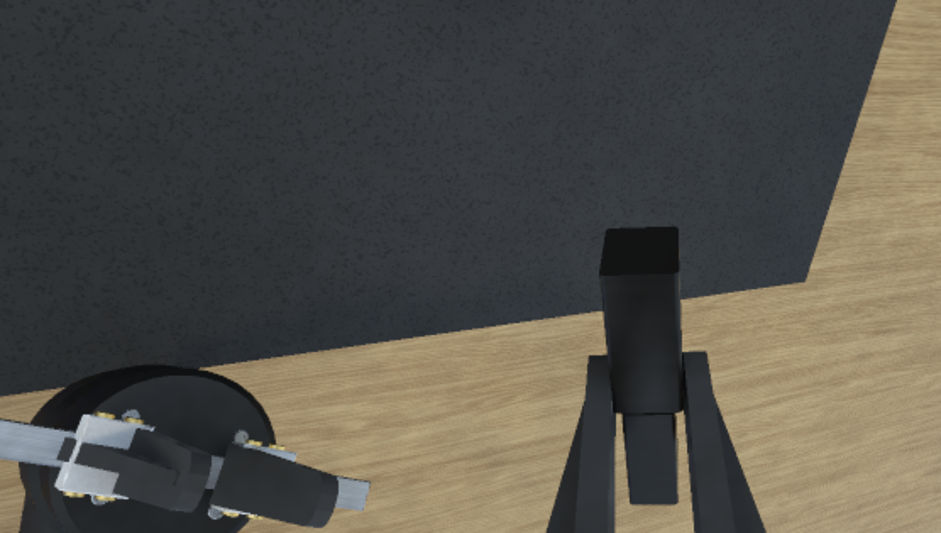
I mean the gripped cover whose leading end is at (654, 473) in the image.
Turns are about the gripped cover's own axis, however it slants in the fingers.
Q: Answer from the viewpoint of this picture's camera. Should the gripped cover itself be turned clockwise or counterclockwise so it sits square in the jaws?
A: Counterclockwise
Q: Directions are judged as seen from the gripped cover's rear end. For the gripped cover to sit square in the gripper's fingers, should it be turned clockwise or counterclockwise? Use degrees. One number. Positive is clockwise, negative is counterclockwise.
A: -3
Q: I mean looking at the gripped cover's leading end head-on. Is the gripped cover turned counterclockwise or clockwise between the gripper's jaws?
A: Counterclockwise
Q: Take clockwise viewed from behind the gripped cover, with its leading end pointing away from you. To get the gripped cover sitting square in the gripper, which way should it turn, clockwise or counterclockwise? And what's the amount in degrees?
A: 3° counterclockwise
